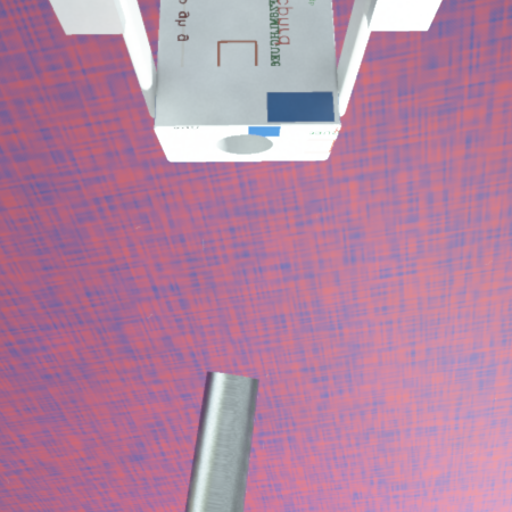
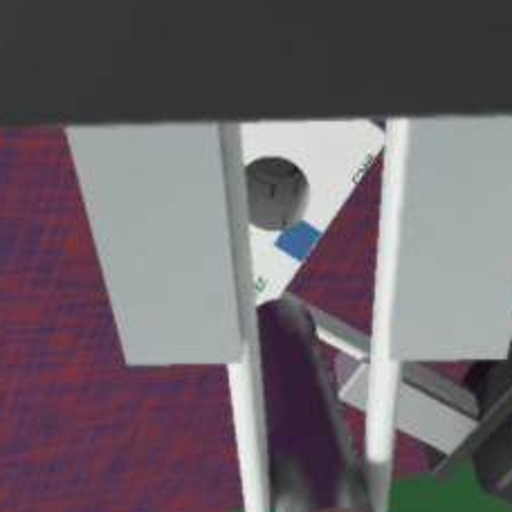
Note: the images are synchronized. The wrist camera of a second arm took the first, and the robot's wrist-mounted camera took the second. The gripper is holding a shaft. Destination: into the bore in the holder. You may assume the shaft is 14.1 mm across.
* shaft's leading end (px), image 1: (233, 375)
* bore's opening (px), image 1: (244, 145)
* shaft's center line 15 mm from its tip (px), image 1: (224, 439)
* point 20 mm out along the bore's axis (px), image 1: (245, 207)
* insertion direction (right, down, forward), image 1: [-0.01, -0.95, 0.32]
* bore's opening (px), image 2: (272, 194)
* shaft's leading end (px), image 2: (279, 333)
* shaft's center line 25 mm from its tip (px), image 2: (295, 397)
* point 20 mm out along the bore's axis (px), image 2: (268, 231)
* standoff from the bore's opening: 66 mm
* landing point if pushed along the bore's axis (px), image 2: (292, 189)
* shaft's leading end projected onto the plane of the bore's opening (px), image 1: (232, 141)
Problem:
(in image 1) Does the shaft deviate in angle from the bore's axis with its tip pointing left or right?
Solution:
right
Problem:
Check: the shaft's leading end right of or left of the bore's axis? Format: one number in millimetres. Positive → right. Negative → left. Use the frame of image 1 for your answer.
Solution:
-4
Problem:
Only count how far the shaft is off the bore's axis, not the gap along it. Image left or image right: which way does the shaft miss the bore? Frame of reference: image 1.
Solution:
Image left
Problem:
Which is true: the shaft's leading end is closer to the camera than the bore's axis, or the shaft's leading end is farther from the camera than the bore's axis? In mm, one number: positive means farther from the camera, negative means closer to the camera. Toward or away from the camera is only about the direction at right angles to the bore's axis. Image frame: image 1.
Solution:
-3
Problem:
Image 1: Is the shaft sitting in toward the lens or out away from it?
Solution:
in
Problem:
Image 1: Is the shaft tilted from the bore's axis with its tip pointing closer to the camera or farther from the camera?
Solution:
farther
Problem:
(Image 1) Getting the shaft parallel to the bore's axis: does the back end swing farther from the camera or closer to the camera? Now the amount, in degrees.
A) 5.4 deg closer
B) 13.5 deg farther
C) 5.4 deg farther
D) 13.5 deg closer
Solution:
C
